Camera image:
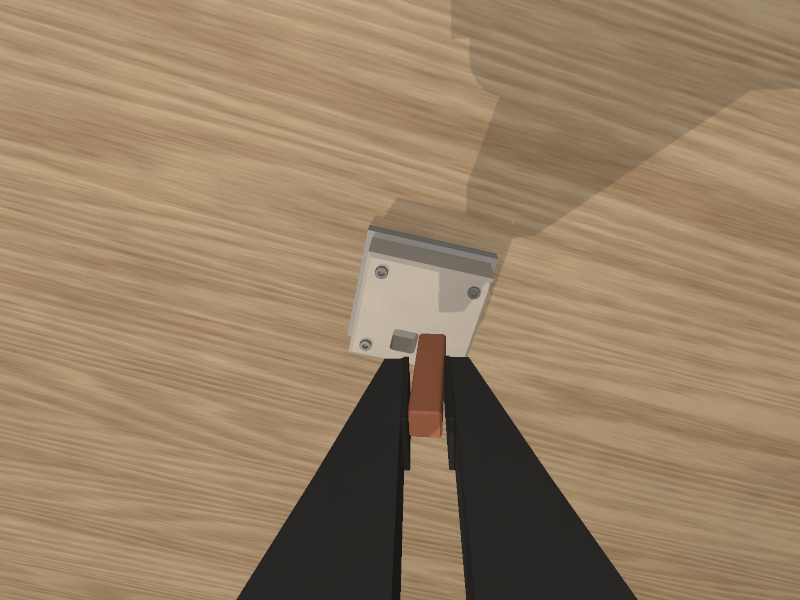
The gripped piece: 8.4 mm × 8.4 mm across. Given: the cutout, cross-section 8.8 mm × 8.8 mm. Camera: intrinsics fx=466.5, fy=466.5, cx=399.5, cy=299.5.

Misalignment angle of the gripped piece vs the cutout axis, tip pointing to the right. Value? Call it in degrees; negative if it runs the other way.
+3
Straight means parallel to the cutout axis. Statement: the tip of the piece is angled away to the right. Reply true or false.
true
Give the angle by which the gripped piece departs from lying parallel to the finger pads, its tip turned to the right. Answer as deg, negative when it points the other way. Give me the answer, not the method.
+5
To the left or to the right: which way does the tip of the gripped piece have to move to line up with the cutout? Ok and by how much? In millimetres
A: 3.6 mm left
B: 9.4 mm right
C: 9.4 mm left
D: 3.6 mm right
C
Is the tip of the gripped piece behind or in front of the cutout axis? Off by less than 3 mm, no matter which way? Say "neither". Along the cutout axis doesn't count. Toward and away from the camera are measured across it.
In front
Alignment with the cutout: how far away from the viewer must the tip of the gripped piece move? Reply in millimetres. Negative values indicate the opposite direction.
+7.8
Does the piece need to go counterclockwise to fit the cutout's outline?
No
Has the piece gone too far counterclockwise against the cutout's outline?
Yes
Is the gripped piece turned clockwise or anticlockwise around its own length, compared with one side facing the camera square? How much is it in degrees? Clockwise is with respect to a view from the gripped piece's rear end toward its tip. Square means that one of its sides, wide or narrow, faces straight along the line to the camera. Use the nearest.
6° anticlockwise
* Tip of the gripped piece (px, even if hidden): (432, 344)
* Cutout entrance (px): (404, 341)
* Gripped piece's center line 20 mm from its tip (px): (428, 383)
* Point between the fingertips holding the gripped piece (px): (427, 380)
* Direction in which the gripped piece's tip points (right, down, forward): [0.11, -0.46, 0.88]
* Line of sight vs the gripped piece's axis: 33°
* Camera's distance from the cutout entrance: 16.3 cm
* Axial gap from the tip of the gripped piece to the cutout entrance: 12.3 mm
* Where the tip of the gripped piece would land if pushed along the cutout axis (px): (432, 323)
